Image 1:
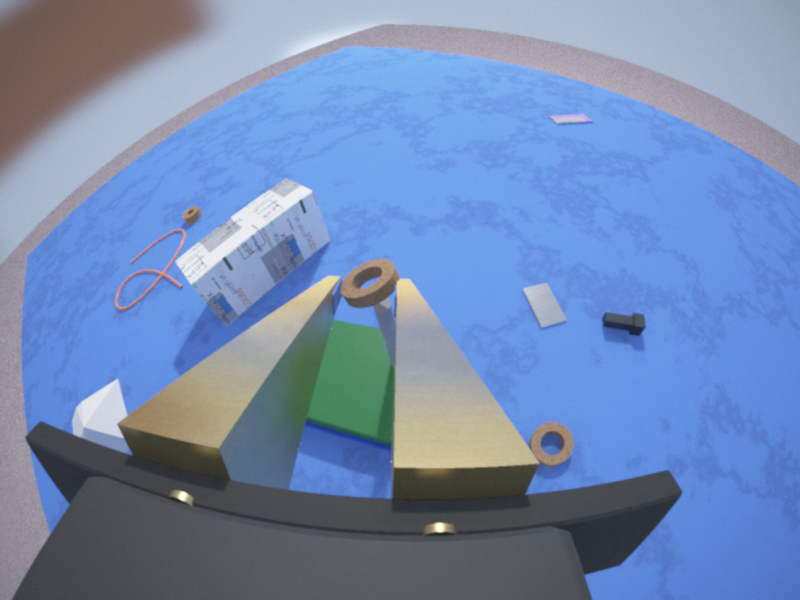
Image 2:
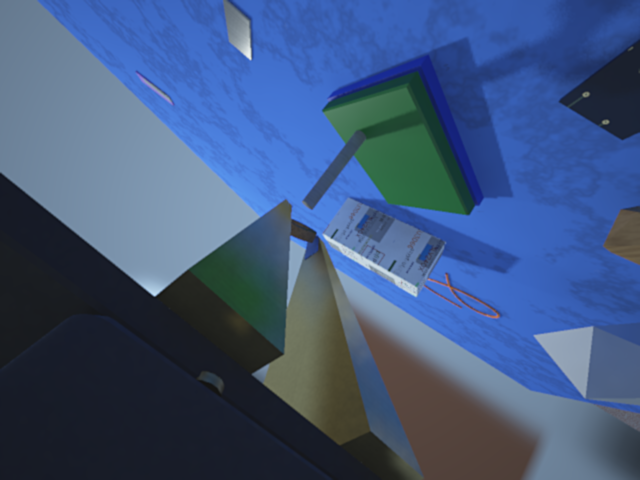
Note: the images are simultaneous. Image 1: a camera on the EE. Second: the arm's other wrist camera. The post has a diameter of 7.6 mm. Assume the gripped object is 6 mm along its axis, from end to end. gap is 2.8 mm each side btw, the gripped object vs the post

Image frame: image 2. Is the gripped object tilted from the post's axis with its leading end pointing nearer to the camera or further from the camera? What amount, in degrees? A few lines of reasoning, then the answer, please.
If it were straight, the gripped object would be seen about 80° from end-on
It's seen about 97° from end-on
Its back end leans 97 - 80 = 17° further from the camera, so its leading end points nearer to the camera
So: nearer, 17°
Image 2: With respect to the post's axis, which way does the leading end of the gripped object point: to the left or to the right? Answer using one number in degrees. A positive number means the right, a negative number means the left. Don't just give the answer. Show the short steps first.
Leading end at [297, 223]
10 mm back along its center line: [290, 240]
If it were straight, that would be at [286, 238]
The difference has a component of 3.8 px to the right
At about 1.88 px/mm, that's 3.8 / 1.88 = 2.0 mm
Its back end leans asin(2.0 / 10) = 12° that way, so its leading end points to the left
So: -12
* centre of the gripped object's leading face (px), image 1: [372, 288]
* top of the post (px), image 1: [381, 304]
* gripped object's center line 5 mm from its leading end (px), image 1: [367, 278]
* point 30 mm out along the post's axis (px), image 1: [368, 254]
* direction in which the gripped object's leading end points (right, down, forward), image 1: [0.38, 0.73, 0.57]
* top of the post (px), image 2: [307, 205]
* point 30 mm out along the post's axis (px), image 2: [273, 250]
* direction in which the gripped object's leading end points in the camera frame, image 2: [0.43, -0.89, -0.11]
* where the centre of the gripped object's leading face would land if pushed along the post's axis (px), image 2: [309, 207]
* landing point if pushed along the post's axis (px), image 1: [377, 304]
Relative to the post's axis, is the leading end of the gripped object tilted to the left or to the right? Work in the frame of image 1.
right
